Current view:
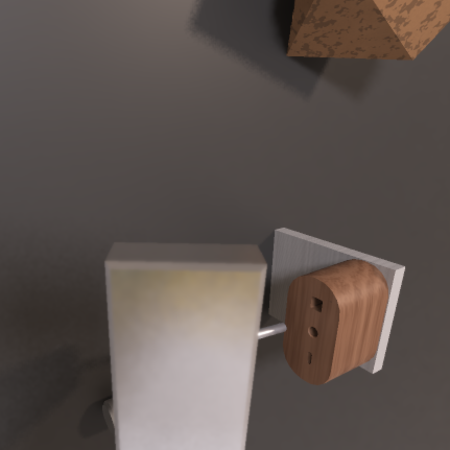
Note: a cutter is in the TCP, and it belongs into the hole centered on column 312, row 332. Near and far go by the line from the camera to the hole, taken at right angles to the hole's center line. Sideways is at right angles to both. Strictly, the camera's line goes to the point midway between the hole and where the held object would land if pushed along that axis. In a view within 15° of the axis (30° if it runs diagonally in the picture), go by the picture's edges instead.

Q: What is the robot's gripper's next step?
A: Tilt the cutter's tail end 5° toward the bottom of the picture, pivoting on its leading end. Move the cutter 5.9 mm toward the bottom of the picture and 6.7 mm to the near side. Then push it straight in.

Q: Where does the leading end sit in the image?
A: [283, 326]

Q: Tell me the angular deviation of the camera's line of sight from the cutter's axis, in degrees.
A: 51

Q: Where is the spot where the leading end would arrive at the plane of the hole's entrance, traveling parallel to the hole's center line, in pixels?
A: [294, 322]
